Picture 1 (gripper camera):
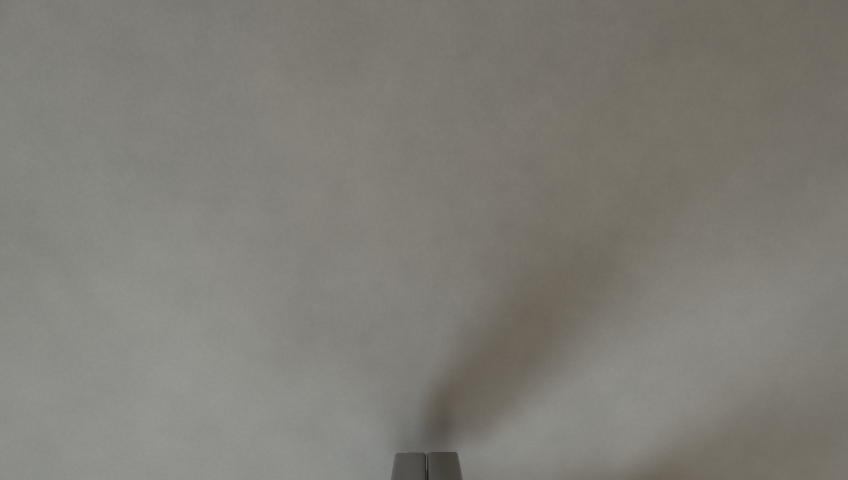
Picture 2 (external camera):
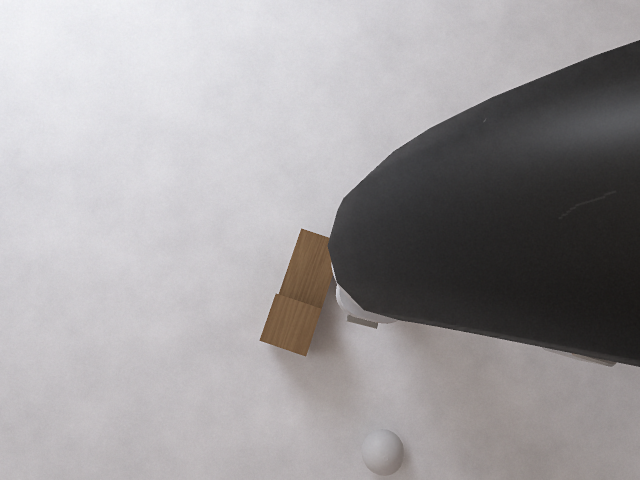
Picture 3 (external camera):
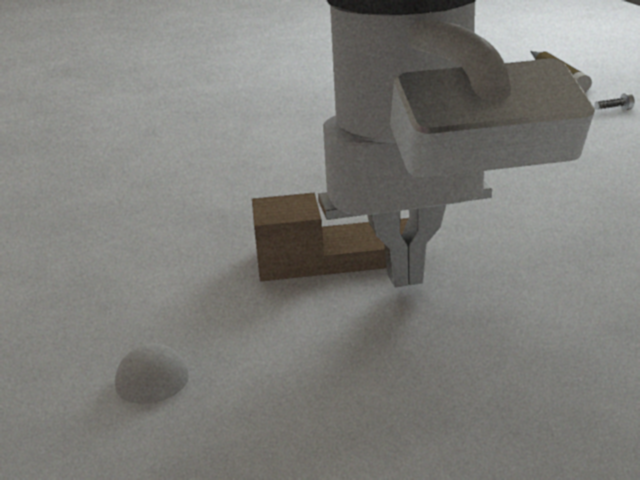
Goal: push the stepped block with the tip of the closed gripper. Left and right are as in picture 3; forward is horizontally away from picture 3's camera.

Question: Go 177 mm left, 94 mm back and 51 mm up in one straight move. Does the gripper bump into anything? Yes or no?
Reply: No
